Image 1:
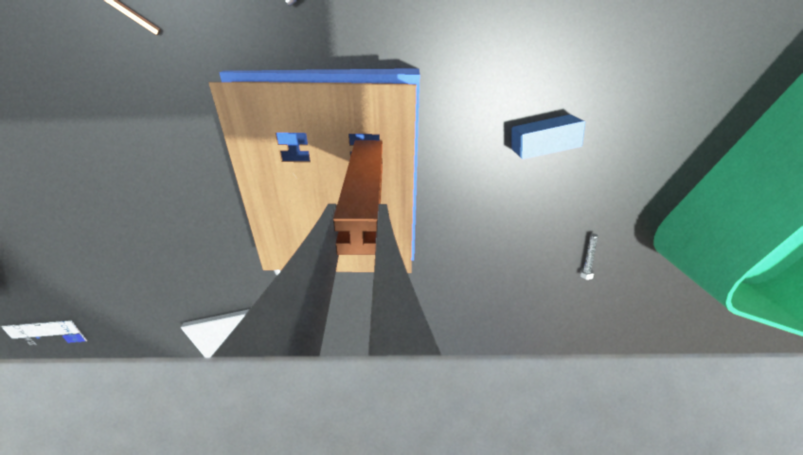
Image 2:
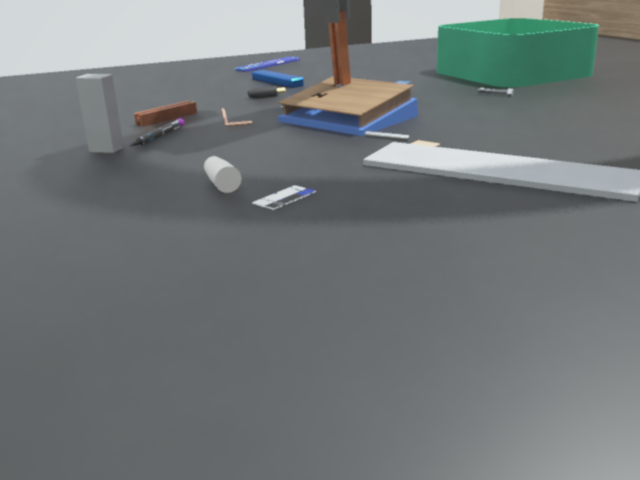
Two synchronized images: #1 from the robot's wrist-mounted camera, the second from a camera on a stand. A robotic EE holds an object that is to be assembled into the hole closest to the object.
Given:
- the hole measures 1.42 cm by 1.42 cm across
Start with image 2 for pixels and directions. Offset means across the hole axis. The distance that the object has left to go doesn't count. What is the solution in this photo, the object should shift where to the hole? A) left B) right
A
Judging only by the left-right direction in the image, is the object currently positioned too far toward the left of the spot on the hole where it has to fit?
No
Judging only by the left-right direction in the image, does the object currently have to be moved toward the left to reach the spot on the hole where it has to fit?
Yes
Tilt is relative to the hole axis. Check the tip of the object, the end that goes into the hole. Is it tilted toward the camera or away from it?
Toward the camera
